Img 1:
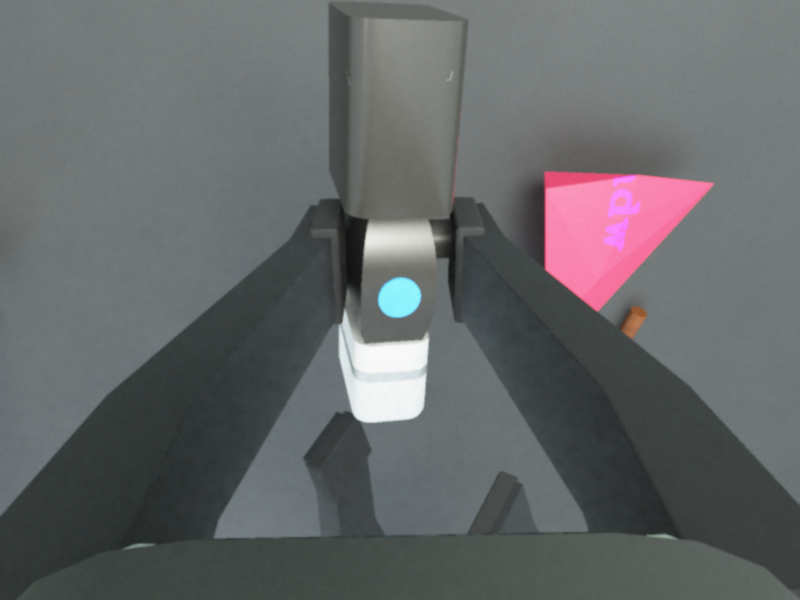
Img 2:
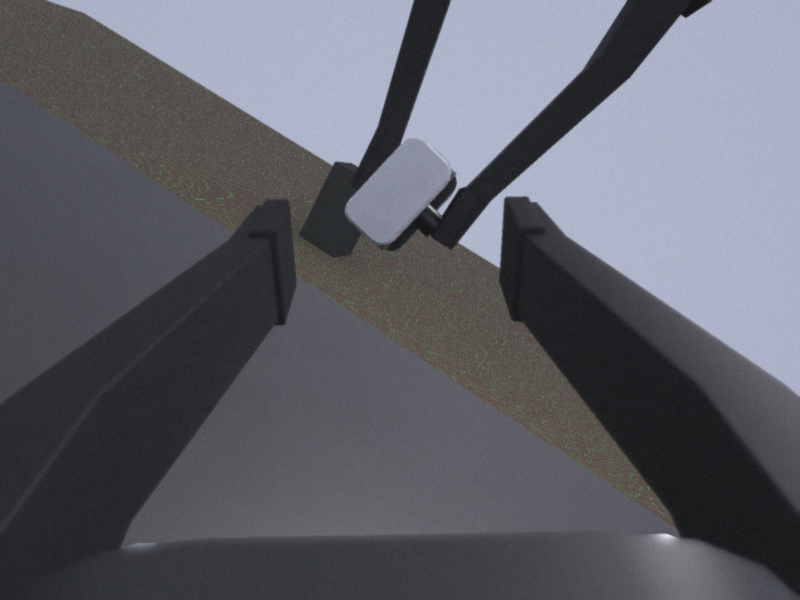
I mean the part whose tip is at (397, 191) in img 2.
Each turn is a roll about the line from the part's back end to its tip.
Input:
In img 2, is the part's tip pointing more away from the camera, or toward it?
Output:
toward
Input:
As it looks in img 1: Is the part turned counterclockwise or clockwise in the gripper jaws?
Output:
counterclockwise
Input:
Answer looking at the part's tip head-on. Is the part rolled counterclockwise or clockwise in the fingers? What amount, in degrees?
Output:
clockwise, 11 deg
